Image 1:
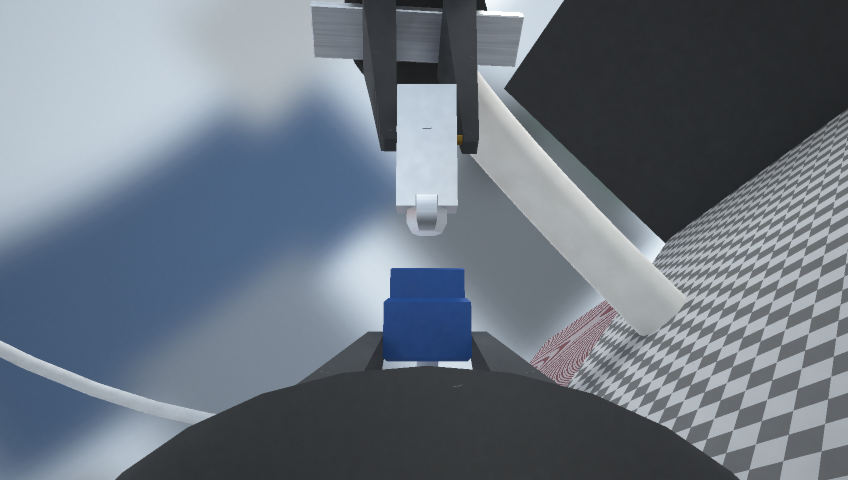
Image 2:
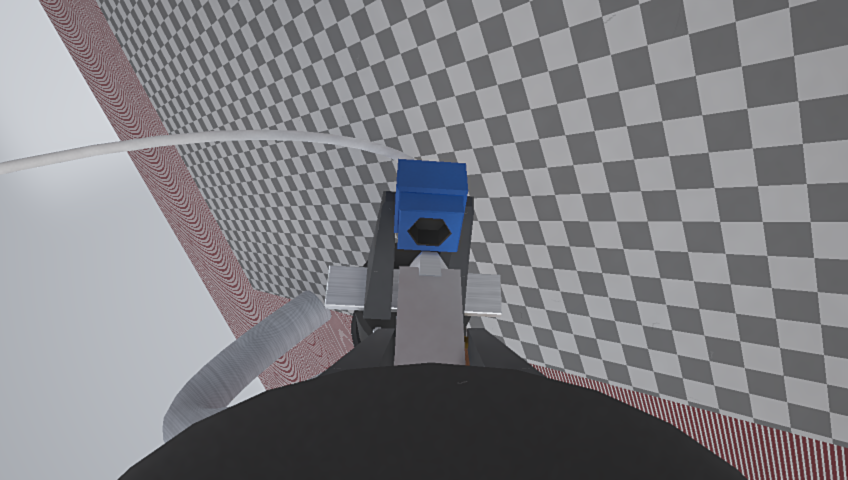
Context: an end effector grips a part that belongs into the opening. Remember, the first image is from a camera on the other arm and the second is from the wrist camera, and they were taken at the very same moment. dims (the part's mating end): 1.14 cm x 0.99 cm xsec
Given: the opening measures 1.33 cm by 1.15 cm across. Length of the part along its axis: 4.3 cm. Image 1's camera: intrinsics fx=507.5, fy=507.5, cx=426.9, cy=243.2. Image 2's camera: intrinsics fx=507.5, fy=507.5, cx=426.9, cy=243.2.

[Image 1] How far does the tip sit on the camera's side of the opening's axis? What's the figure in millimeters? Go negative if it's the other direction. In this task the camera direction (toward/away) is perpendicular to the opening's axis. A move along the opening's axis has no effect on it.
+0.6
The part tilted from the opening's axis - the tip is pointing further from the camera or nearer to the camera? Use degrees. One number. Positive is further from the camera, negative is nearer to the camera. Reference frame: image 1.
0
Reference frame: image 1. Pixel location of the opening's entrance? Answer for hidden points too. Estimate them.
(427,272)
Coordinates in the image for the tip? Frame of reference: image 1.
(426,233)
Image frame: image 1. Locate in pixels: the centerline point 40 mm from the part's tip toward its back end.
(426,102)
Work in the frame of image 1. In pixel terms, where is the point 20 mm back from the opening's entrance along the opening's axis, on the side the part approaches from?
(427,203)
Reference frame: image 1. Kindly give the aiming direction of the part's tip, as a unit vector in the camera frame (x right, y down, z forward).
[0.00, 0.98, -0.19]
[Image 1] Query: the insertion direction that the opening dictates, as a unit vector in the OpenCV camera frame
[0.00, 0.98, -0.19]
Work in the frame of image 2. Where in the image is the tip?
(428,260)
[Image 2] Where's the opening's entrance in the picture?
(429,232)
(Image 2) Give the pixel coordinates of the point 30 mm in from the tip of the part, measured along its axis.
(428,347)
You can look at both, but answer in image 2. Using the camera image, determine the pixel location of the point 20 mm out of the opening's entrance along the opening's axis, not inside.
(429,282)
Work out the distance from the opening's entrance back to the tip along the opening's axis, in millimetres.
11.1 mm
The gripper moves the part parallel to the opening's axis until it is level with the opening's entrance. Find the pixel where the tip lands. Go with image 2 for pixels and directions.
(428,233)
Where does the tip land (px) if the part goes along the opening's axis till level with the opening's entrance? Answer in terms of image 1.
(426,272)
